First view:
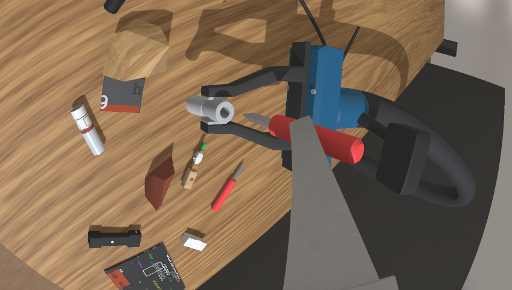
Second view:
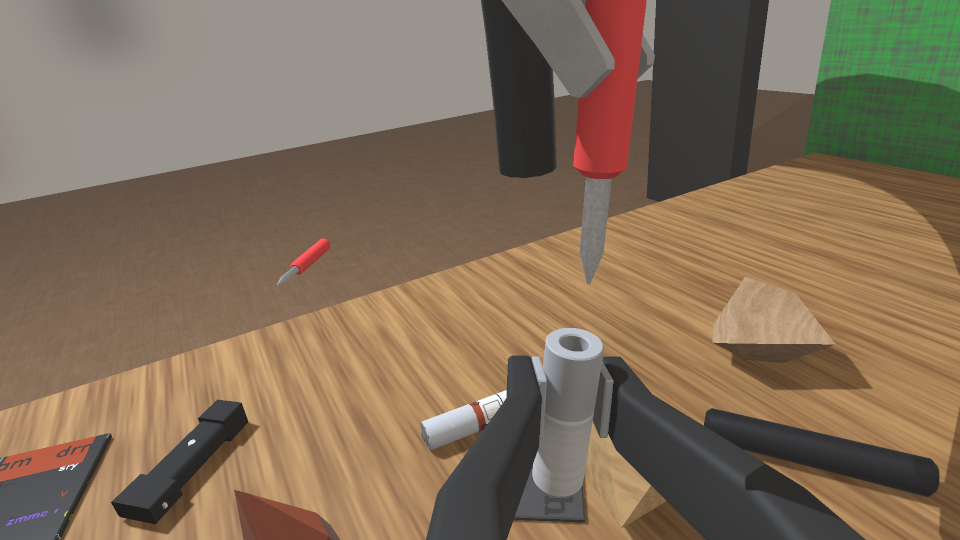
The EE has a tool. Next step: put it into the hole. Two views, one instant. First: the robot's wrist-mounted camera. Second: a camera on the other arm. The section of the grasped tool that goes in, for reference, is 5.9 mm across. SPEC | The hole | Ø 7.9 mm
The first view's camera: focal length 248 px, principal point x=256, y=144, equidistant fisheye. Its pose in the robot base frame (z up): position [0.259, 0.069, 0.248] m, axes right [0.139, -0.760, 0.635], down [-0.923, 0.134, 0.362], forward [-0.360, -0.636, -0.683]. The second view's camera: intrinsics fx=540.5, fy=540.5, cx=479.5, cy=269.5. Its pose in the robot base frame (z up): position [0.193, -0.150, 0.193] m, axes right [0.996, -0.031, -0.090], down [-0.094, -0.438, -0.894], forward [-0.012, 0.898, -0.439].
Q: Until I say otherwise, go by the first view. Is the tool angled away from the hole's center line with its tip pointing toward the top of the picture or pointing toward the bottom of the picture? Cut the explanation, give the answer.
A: up

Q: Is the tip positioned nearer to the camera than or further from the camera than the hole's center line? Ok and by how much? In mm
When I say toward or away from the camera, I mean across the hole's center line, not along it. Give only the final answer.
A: further, 1.0 mm

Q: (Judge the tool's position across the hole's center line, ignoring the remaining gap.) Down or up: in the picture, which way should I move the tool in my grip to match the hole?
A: down

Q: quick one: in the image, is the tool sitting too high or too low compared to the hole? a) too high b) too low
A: a
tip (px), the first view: x=243, y=114
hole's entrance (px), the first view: x=225, y=112
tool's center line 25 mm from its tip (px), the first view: x=269, y=122
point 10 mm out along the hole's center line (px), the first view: x=233, y=114
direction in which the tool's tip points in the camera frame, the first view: [-0.64, -0.28, 0.72]
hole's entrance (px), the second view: x=574, y=342
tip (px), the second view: x=588, y=283
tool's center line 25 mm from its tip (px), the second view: x=597, y=189
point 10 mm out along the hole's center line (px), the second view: x=578, y=310
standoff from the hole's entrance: 18.8 mm
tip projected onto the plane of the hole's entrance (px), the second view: x=580, y=345
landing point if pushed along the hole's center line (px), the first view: x=227, y=110

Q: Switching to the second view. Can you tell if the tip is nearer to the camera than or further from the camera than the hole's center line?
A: nearer

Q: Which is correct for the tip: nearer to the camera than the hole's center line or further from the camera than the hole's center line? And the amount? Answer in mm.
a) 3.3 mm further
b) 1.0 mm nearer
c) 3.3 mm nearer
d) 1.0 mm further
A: b
